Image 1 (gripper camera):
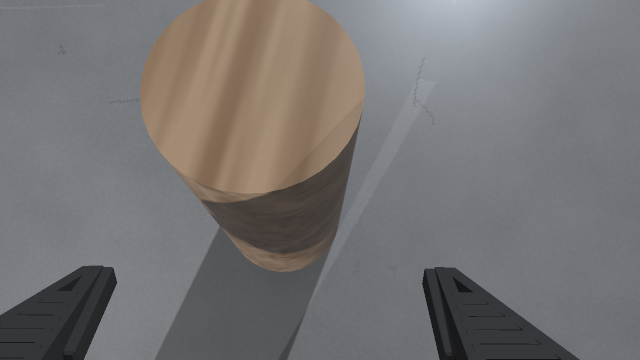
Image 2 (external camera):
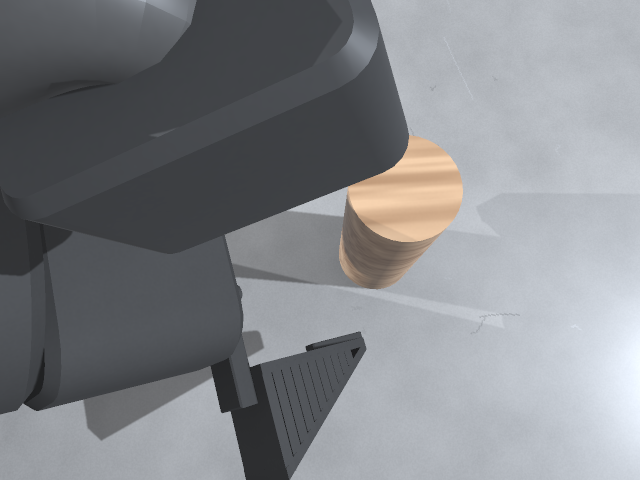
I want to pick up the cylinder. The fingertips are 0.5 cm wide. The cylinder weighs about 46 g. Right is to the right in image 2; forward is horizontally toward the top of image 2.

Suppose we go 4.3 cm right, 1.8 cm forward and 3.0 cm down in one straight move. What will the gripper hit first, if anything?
The cylinder
